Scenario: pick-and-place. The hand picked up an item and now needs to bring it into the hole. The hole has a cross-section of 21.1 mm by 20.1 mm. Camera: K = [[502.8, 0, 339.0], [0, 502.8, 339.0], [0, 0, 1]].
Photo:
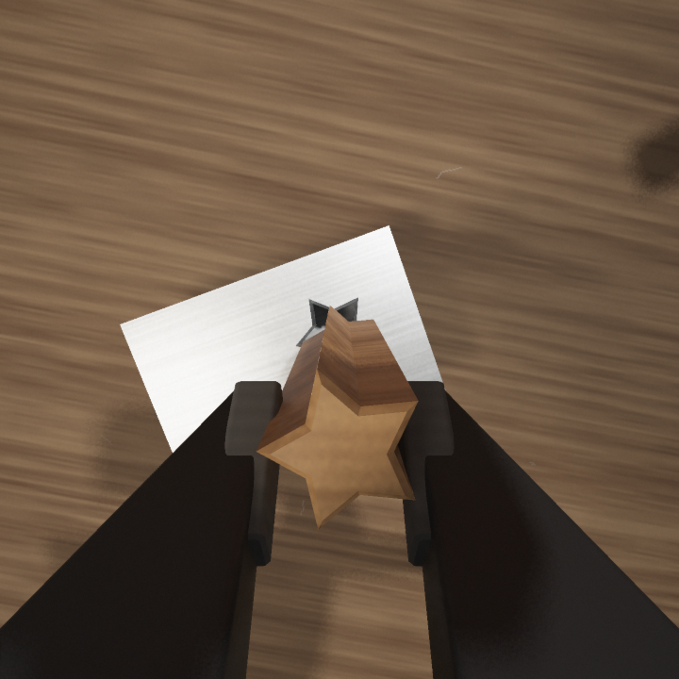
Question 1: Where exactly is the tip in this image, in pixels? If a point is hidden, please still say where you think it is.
(341, 341)
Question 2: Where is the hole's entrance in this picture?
(334, 331)
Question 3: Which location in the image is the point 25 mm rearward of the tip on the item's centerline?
(342, 362)
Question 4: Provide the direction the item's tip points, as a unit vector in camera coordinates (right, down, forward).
[0.00, -0.16, 0.99]
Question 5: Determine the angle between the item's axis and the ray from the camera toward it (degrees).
10 degrees
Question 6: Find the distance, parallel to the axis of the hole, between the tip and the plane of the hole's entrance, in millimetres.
Can't tell exactly when looking along the axis: probably 28 to 45 mm. A look from the side would help.
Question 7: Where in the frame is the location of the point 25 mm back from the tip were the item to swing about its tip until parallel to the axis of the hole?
(342, 355)
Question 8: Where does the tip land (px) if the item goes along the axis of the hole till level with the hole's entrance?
(341, 329)
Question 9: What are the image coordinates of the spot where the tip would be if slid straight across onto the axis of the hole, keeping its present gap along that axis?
(333, 344)
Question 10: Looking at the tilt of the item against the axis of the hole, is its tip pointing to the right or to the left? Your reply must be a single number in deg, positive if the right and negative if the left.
0
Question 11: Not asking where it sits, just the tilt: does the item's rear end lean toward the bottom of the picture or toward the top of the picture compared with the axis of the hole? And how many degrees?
down, 3 degrees
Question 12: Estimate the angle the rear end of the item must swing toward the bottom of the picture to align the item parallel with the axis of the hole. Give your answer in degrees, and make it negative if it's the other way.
-3
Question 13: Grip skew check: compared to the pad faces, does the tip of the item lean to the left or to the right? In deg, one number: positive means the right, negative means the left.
0
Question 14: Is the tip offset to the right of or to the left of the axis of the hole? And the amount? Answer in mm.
right, 2.0 mm
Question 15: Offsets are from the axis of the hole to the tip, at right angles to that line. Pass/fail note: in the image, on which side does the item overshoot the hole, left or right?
Right
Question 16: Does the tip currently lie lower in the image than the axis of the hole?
no
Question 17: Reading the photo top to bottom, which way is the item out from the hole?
Toward the top
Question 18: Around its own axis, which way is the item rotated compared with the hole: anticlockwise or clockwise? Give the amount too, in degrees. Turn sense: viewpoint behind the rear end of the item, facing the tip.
clockwise, 20 degrees
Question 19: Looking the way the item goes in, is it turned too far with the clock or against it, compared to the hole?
With it
